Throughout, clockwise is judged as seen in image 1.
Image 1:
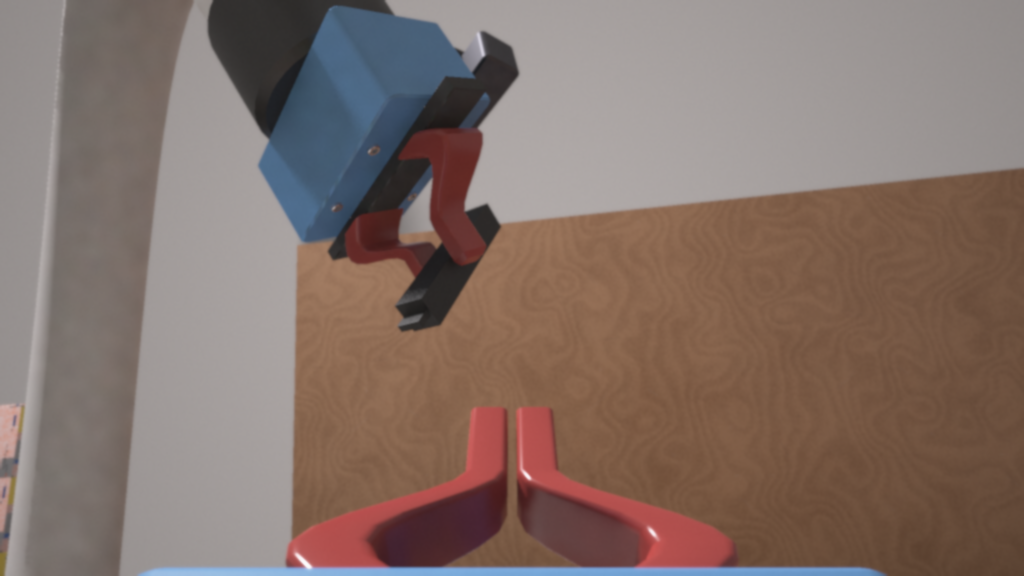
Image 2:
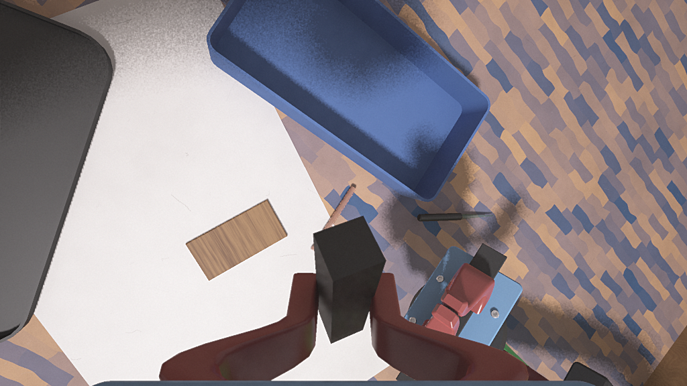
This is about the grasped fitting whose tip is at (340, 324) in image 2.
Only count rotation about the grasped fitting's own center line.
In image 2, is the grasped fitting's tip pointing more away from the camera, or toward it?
away
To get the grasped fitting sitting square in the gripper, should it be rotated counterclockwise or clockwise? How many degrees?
22.9° counterclockwise
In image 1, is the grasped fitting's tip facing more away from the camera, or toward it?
toward
